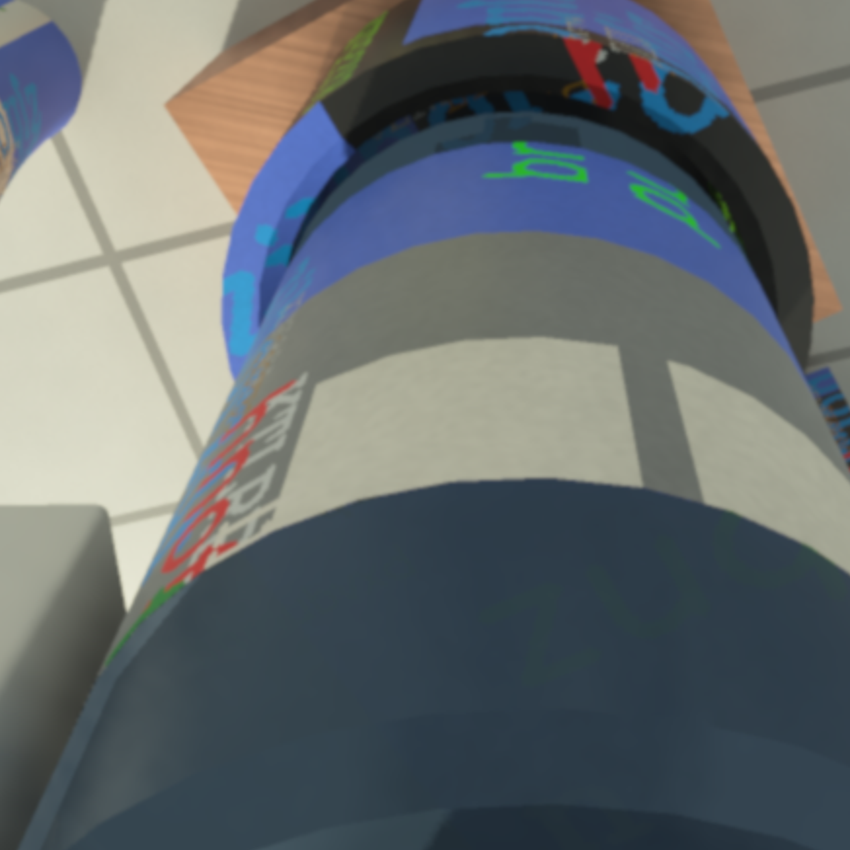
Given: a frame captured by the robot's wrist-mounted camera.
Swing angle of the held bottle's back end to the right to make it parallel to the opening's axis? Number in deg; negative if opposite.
0
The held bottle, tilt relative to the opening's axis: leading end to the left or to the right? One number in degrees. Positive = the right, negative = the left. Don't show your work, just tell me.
0
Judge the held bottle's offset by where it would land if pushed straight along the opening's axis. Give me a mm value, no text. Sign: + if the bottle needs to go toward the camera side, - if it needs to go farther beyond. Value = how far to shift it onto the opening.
-0.8
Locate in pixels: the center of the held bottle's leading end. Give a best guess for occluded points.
[520, 340]
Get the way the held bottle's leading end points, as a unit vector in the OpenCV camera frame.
[-0.02, -0.46, 0.89]
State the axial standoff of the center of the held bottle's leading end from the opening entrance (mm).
3.0
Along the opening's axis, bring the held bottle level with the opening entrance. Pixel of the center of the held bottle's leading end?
[520, 327]
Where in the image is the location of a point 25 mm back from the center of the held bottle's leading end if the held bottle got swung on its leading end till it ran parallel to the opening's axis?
[520, 474]
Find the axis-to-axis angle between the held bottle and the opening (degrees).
0
